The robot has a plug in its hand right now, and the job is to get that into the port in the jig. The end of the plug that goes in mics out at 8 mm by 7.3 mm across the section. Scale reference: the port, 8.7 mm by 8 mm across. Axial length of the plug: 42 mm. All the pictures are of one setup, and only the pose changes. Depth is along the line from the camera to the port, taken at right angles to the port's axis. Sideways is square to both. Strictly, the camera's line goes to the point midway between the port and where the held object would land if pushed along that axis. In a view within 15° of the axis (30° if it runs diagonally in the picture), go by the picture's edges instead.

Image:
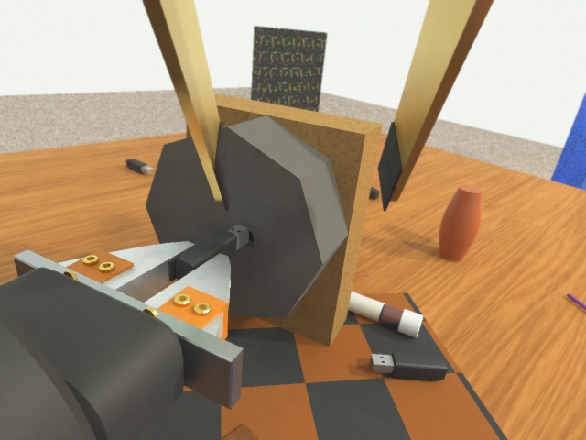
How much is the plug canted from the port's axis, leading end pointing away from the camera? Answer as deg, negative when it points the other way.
0.7
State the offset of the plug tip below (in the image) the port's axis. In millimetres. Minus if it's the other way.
-3
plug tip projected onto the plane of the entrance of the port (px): (245, 230)
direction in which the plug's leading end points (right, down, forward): [0.43, -0.34, 0.83]

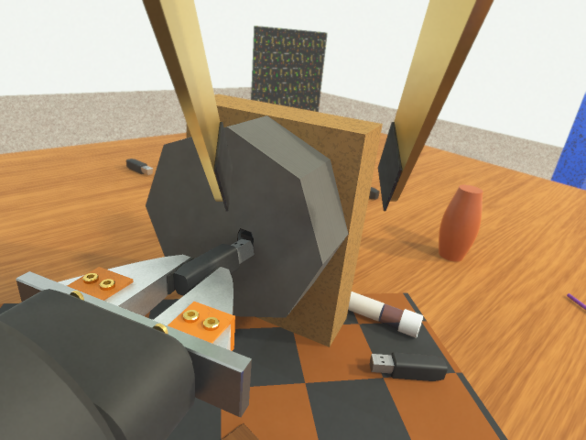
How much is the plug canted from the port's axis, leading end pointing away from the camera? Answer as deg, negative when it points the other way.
-5.5
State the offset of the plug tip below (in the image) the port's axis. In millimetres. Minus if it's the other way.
4
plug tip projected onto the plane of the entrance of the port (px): (249, 244)
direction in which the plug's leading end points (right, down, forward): [0.55, -0.33, 0.77]

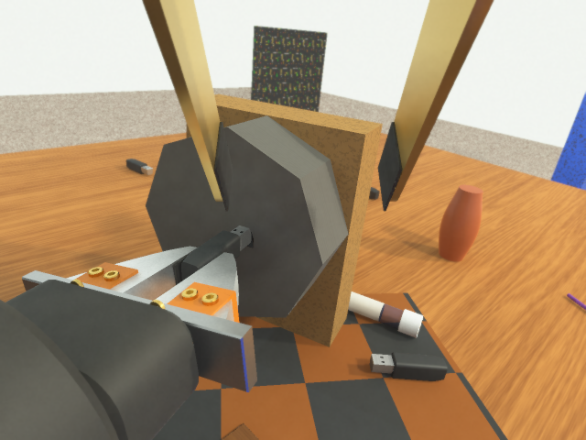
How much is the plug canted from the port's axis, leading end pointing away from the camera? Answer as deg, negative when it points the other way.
1.5
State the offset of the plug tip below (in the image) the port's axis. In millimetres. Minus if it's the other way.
-2
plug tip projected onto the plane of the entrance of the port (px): (246, 231)
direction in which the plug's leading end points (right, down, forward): [0.41, -0.36, 0.84]

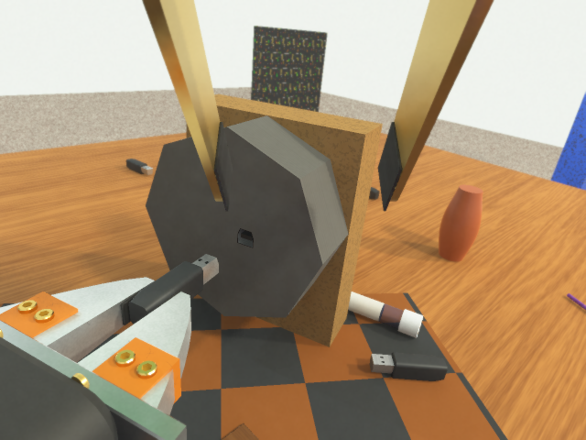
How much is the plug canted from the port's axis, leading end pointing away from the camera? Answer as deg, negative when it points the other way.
0.0
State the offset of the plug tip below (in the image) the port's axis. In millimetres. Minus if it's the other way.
0
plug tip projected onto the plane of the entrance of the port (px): (245, 237)
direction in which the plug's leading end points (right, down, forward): [0.44, -0.36, 0.83]

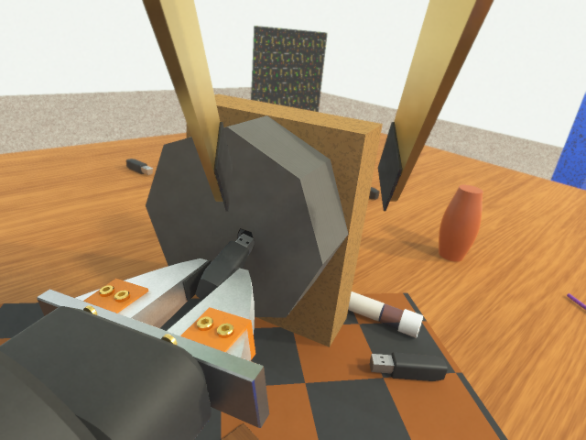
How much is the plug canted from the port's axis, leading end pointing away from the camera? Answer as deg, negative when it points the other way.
6.6
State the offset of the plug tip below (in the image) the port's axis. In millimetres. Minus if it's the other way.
2
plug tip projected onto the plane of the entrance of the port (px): (250, 238)
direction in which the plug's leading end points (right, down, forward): [0.26, -0.42, 0.87]

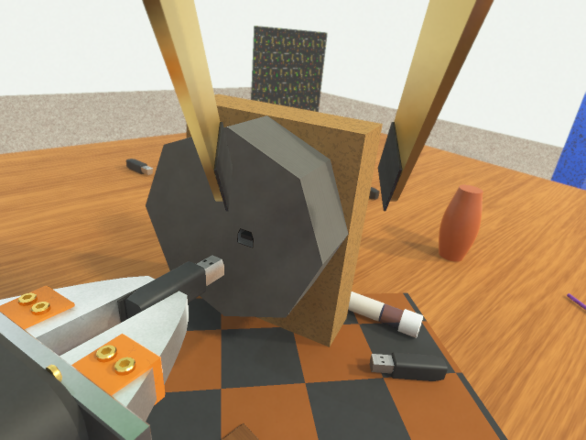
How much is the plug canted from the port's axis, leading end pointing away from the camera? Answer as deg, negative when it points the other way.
-4.6
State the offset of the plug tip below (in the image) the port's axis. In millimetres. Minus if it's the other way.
2
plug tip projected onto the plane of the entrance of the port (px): (252, 238)
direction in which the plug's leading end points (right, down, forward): [0.54, -0.32, 0.78]

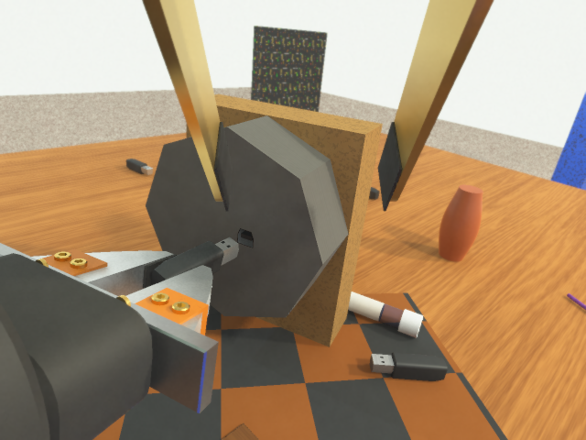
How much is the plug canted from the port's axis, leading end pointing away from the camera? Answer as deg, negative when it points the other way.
-4.4
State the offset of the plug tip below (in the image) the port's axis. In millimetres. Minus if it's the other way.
0
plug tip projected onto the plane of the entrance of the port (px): (247, 235)
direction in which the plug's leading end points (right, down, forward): [0.56, -0.29, 0.78]

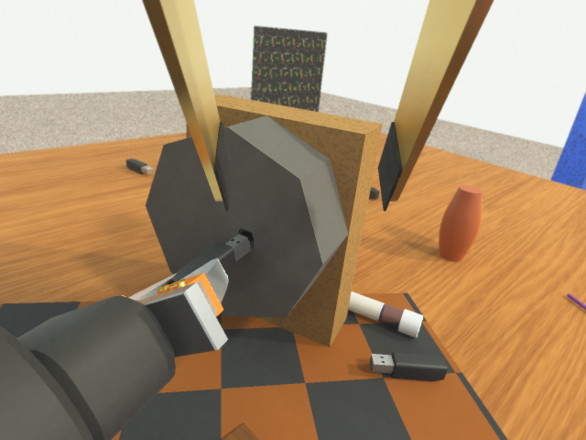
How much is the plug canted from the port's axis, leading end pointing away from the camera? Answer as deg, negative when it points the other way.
-12.5
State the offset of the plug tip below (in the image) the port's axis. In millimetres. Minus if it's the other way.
1
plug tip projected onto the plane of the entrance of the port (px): (245, 240)
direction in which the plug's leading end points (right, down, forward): [0.57, -0.46, 0.68]
